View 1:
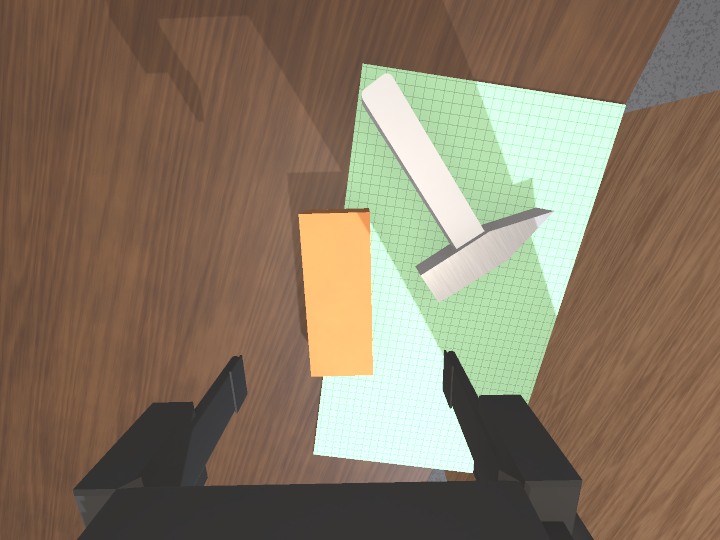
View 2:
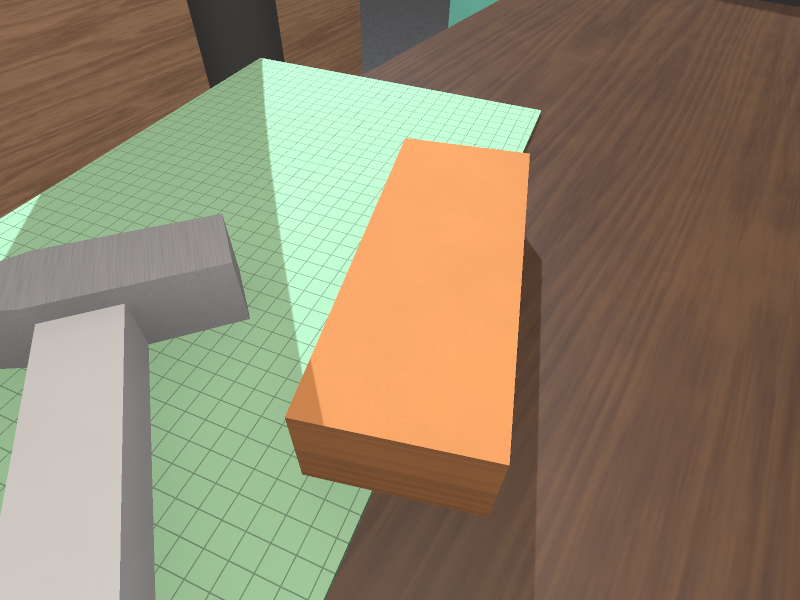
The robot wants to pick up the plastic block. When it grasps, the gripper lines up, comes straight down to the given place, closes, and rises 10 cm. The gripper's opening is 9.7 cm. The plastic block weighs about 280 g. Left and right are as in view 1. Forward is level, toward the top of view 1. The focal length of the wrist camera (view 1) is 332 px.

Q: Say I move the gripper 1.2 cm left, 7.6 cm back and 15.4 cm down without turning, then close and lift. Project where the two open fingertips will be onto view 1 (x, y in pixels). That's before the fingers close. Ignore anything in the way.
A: (292, 352) and (389, 349)

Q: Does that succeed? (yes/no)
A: yes

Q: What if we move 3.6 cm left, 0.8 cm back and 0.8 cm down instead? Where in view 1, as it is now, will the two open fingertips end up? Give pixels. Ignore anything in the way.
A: (183, 378) and (369, 374)

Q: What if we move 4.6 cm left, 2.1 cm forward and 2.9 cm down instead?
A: (177, 312) and (350, 307)
